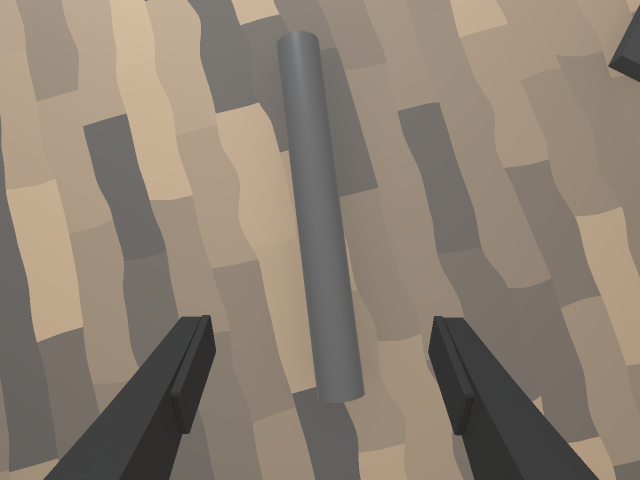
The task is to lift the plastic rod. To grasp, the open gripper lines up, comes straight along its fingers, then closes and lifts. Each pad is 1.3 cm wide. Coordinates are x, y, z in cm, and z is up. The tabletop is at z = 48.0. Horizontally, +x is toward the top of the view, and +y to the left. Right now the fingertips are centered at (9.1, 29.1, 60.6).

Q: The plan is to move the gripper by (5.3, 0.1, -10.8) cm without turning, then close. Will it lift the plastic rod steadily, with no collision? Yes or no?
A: Yes

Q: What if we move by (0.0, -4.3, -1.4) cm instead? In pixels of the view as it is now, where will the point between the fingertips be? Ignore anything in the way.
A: (459, 328)

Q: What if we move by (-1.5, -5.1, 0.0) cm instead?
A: (507, 390)

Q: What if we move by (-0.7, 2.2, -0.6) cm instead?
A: (247, 355)

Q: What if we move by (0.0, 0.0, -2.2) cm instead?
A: (322, 325)
